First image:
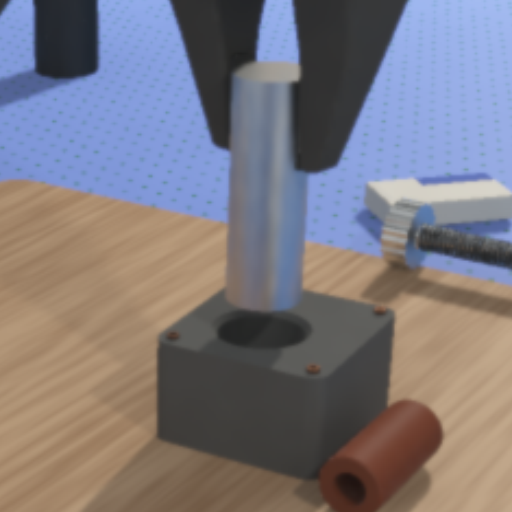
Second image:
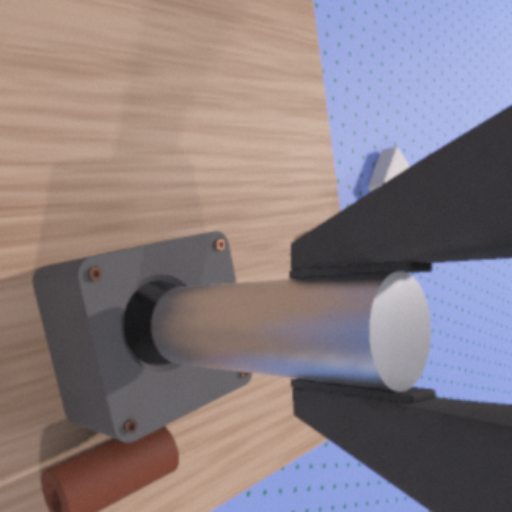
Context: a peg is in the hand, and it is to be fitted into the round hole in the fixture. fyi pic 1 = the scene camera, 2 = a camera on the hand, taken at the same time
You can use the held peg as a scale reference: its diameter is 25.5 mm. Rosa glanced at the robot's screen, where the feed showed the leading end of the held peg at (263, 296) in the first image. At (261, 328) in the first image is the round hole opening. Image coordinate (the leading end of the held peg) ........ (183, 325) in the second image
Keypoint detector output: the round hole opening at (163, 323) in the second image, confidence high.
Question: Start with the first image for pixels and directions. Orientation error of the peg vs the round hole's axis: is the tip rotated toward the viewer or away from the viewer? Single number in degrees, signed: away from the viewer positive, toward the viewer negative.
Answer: 0

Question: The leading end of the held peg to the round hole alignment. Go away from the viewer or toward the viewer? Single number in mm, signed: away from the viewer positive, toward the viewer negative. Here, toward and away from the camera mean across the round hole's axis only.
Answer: 0.6

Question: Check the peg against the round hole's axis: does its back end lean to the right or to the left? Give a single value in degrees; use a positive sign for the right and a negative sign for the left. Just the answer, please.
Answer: 0

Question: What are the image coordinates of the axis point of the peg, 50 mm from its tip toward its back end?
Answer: (269, 151)

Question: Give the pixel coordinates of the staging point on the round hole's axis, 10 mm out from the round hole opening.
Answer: (262, 300)

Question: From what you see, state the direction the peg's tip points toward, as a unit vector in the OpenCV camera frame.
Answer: [0.03, 0.89, 0.45]

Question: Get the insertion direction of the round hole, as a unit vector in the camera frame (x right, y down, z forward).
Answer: [0.03, 0.89, 0.45]

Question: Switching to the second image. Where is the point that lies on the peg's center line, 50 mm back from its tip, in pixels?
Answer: (305, 328)

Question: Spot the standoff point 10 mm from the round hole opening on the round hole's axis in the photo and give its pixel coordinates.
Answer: (181, 323)

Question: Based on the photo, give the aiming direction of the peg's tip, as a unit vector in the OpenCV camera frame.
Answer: [-0.64, 0.03, 0.76]

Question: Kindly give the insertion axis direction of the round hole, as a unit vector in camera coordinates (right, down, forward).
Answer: [-0.64, 0.03, 0.76]

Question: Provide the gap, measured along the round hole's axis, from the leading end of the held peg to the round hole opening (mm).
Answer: 11.9 mm

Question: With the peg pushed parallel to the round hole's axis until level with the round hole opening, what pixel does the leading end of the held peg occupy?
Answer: (162, 324)

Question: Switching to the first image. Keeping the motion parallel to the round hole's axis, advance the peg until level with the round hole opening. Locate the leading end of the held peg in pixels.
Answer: (261, 328)

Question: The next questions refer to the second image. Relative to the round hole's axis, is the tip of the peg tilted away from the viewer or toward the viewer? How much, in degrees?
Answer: 0°

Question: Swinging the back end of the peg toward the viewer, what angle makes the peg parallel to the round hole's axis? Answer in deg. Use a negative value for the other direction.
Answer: 0

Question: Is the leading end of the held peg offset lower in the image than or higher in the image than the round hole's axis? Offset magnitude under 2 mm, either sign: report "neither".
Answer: neither
